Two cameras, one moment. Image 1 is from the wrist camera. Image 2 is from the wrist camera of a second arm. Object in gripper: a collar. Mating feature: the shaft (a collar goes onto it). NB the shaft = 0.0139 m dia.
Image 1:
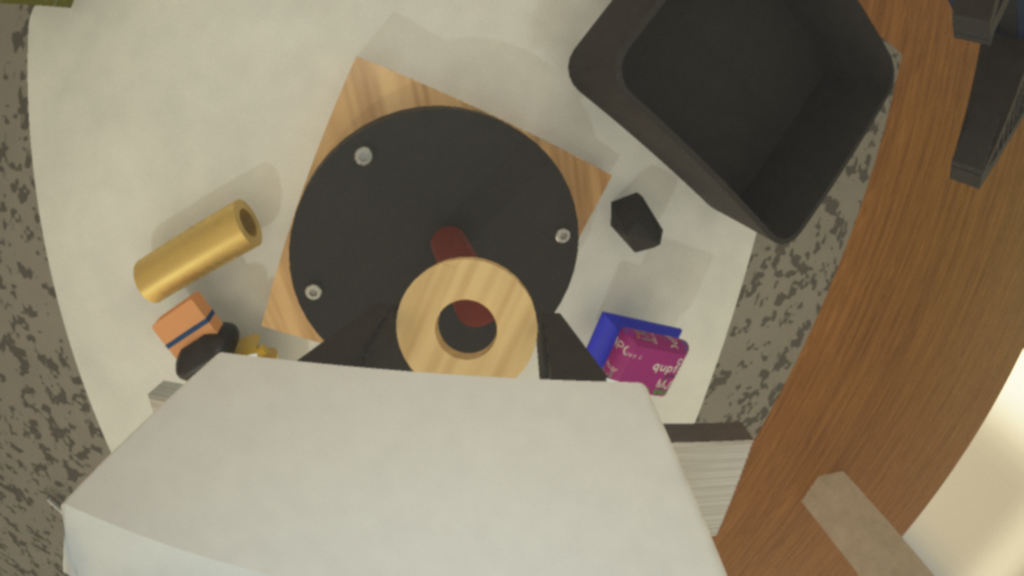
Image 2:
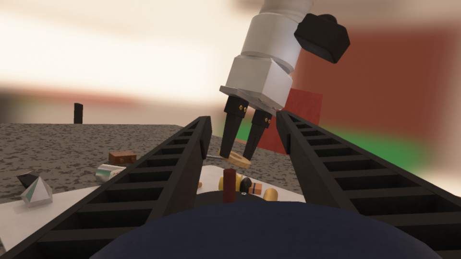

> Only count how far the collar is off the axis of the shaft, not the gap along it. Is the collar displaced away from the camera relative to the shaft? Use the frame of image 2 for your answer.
Yes
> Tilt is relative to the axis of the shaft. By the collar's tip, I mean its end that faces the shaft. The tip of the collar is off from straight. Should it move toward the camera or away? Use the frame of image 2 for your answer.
away
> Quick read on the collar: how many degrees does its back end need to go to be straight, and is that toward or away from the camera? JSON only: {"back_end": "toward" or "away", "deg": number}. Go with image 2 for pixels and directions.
{"back_end": "toward", "deg": 4}
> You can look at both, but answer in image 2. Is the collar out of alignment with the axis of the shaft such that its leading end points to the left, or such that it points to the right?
left
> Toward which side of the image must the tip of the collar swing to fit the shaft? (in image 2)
Right
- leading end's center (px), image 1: (467, 324)
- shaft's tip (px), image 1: (479, 306)
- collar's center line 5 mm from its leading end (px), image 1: (466, 329)
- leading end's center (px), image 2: (233, 160)
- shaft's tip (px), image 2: (229, 170)
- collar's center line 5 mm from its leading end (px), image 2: (235, 156)
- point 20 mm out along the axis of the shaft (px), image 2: (230, 152)
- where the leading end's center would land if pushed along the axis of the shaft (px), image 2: (233, 169)
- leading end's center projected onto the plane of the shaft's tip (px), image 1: (460, 307)
